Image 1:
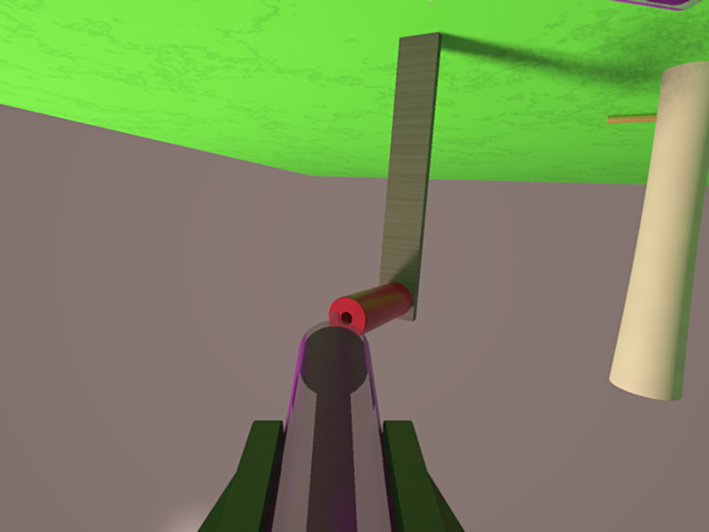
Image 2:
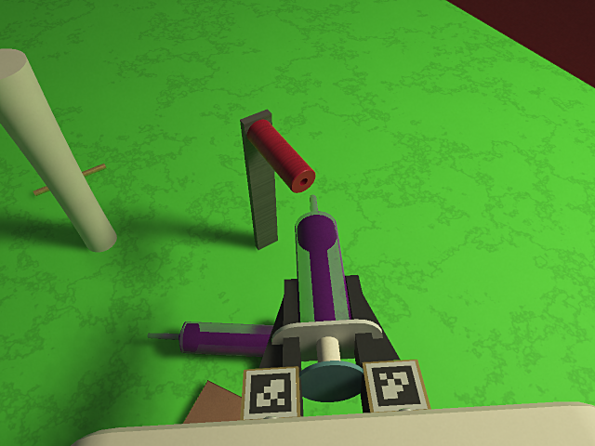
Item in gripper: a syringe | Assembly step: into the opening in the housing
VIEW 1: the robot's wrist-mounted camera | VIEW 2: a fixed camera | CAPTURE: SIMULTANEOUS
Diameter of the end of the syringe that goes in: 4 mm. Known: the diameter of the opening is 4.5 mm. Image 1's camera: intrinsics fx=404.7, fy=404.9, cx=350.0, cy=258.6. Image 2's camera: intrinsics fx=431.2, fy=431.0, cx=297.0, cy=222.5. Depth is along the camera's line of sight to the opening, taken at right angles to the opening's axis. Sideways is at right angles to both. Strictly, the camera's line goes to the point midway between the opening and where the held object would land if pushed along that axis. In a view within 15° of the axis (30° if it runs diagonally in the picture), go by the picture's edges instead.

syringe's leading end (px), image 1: (334, 315)
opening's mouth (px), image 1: (346, 318)
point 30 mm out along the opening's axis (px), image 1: (292, 339)
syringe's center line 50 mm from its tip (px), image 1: (333, 427)
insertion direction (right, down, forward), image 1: [0.47, -0.06, 0.88]
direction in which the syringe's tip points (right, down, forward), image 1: [-0.03, -0.31, 0.95]
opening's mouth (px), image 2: (303, 182)
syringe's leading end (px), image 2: (312, 197)
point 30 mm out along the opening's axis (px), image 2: (340, 223)
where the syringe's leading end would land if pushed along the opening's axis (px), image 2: (303, 186)
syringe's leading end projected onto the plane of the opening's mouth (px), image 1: (347, 310)

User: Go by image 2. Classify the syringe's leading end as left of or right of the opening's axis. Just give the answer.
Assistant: left

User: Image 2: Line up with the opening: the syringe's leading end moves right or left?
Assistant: right

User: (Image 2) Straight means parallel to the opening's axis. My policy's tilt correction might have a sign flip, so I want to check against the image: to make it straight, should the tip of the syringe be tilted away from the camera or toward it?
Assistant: The tip should be tilted toward the camera.

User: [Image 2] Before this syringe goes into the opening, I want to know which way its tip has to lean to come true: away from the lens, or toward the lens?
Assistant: Toward the lens

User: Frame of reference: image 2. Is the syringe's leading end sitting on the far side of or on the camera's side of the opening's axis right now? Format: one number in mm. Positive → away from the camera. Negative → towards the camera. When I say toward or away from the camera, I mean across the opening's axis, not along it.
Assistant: 2.2

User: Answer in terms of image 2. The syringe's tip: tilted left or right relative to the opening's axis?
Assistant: right
